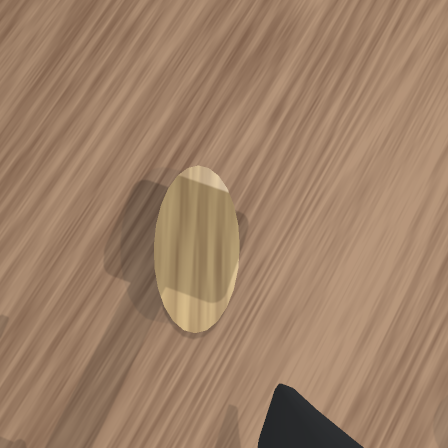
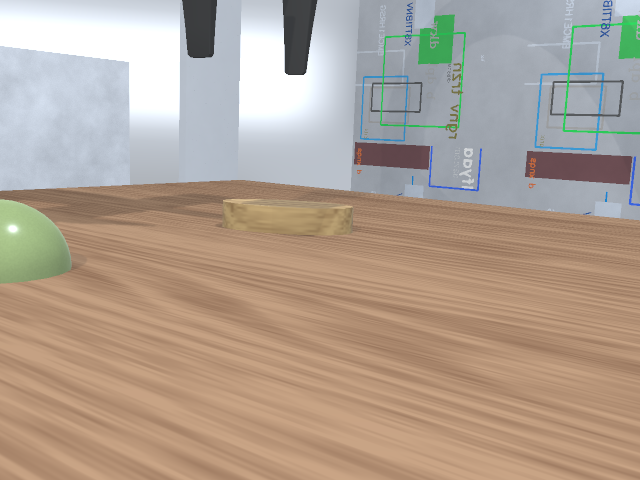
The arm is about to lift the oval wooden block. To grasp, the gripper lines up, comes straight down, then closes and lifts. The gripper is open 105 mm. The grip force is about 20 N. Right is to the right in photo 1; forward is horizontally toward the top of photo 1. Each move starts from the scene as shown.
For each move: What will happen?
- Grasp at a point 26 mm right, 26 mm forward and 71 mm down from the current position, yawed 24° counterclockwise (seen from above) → The fingers miss it, and close on air.
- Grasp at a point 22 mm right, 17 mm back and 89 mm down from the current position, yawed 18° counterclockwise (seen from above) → It slips out as the fingers close.
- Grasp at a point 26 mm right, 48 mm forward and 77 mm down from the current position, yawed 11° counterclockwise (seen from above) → The fingers miss it, and close on air.
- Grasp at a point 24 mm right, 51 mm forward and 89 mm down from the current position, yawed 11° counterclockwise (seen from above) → It's held firmly, and lifts cleanly.
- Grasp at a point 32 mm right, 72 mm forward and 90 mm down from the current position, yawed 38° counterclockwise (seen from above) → A finger catches its edge, and pushes it aside.
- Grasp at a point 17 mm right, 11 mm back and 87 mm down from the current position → It slips out as the fingers close.
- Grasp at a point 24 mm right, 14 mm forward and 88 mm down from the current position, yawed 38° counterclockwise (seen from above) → It's held firmly, and lifts cleanly.
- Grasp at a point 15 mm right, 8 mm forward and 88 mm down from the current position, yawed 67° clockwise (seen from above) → A finger hits the oval wooden block on the way in.
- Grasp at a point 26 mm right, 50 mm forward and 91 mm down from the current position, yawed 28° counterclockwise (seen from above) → It's held firmly, and lifts cleanly.
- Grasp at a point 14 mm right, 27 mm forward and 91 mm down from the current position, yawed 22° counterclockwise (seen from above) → It's held firmly, and lifts cleanly.
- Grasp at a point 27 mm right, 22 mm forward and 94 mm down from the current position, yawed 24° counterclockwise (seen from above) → It's held firmly, and lifts cleanly.
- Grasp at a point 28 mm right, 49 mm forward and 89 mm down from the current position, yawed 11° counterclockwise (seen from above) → It's held firmly, and lifts cleanly.
